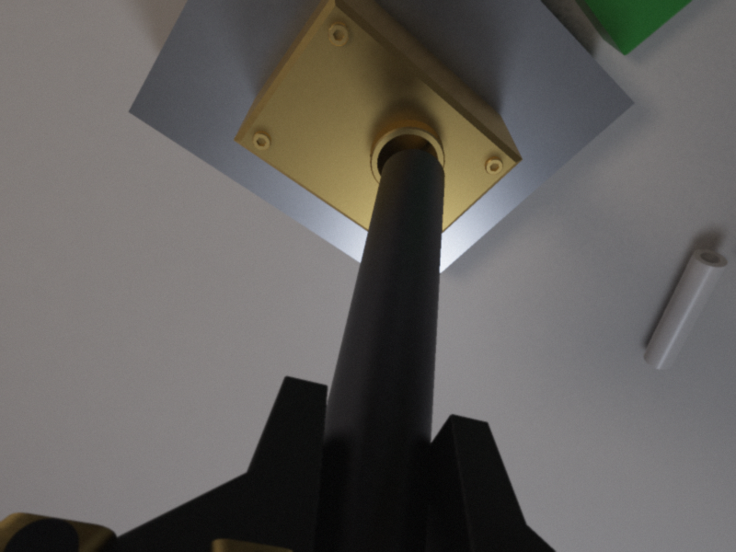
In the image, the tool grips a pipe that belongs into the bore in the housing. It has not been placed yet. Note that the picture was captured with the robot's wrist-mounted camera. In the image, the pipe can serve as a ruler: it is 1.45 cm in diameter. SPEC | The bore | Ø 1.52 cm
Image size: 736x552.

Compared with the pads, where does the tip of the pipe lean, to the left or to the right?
Right

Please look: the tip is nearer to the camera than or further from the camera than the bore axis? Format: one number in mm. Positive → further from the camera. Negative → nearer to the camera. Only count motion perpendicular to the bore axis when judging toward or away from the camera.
-1.8

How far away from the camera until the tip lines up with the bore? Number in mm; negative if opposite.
1.8

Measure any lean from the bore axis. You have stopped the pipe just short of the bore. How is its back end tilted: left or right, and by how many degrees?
Left, 8°

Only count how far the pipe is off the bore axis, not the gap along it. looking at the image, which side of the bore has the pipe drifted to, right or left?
right

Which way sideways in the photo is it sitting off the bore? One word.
right

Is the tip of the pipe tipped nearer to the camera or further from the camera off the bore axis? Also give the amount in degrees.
1° nearer

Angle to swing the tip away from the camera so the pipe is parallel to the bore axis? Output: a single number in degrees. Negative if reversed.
1

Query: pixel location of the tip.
[413, 178]

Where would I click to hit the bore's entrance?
[407, 163]

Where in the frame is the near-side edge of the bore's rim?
[404, 134]

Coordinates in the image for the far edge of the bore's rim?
[410, 190]

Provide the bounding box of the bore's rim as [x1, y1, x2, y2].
[377, 134, 438, 190]

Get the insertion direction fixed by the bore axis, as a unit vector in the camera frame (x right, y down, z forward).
[0.01, -0.62, 0.78]

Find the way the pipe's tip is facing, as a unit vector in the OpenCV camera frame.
[0.14, -0.65, 0.75]

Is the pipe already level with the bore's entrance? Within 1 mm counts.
No

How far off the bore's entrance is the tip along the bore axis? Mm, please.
11.4 mm

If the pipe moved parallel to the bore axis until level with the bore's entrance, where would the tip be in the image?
[410, 156]
